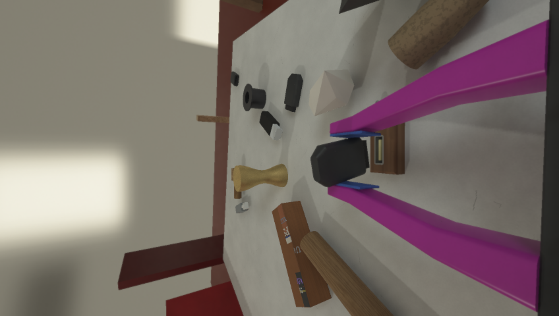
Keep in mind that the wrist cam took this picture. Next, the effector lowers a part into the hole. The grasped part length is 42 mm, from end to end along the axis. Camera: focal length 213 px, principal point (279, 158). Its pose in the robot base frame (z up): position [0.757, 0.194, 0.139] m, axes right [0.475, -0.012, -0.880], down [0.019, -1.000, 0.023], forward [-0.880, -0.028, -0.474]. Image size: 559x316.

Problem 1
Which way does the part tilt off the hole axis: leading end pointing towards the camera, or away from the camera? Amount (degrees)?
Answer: 2° away

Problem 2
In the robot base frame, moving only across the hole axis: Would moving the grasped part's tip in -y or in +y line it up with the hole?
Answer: +y

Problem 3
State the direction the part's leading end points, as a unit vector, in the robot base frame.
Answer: [-0.03, 0.18, -0.98]

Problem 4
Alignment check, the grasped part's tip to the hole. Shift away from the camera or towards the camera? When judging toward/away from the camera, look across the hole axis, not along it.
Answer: away

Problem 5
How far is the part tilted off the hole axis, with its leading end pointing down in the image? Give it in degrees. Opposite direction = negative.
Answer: -10

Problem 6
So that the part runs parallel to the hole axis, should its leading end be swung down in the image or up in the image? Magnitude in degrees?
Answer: 10° down

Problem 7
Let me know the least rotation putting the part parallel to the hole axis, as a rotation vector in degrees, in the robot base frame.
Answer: [-10, -2, 0]

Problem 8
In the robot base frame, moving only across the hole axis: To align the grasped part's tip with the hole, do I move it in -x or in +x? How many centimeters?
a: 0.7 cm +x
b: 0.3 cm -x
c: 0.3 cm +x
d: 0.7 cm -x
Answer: b

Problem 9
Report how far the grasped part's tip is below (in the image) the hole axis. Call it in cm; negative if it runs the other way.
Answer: 0.2

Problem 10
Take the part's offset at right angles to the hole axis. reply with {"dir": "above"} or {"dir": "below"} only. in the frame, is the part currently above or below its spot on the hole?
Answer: {"dir": "below"}
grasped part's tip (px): (365, 153)
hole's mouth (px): (378, 149)
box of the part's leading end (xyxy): [360, 139, 369, 167]
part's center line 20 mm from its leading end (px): (343, 160)
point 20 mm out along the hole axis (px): (358, 150)
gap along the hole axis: 1.7 cm
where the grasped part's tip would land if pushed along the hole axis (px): (382, 153)
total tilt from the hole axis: 11°
